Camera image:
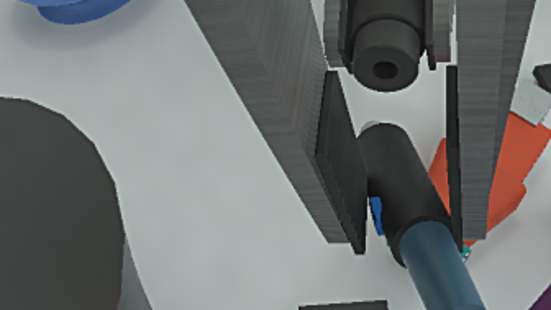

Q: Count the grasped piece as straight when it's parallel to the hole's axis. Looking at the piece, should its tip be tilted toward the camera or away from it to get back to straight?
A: toward

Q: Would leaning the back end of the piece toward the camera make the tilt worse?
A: Yes

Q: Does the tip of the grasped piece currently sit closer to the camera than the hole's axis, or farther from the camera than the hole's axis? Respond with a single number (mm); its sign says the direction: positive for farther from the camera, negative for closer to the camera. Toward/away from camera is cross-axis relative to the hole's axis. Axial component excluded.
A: -1

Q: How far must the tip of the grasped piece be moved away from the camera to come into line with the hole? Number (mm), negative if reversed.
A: 1

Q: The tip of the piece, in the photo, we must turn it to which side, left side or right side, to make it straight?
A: right

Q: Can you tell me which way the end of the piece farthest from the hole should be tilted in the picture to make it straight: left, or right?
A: Left
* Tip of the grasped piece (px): (373, 132)
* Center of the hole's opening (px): (385, 70)
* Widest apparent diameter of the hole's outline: 27 px
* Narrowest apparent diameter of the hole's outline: 19 px
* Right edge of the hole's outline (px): (398, 71)
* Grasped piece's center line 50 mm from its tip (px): (444, 285)
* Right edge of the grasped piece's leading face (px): (387, 131)
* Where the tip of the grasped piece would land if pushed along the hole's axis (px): (379, 67)
